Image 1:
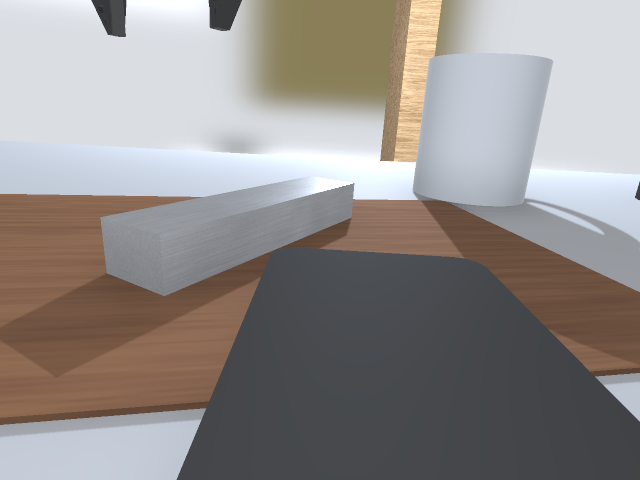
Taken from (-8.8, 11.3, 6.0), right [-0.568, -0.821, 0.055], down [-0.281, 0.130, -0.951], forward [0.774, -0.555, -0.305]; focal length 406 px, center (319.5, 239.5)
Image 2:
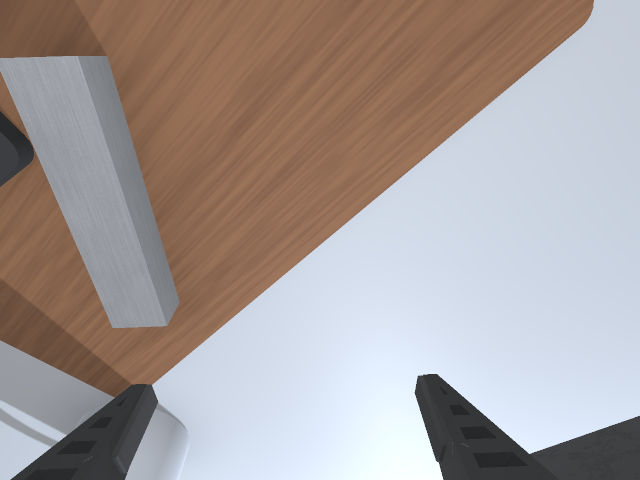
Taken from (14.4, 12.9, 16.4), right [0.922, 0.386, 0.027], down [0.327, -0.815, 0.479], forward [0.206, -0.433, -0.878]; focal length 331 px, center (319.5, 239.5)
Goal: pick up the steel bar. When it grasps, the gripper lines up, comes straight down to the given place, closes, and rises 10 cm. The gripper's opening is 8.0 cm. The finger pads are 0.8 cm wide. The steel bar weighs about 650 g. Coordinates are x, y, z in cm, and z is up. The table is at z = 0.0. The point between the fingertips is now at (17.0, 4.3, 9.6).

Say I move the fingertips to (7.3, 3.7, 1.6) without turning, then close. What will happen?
It's held firmly, and lifts cleanly.

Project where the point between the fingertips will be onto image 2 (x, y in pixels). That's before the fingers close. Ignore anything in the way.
(95, 199)

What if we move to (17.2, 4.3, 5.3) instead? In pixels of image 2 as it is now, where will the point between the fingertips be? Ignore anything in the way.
(296, 300)

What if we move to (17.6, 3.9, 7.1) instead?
(300, 343)
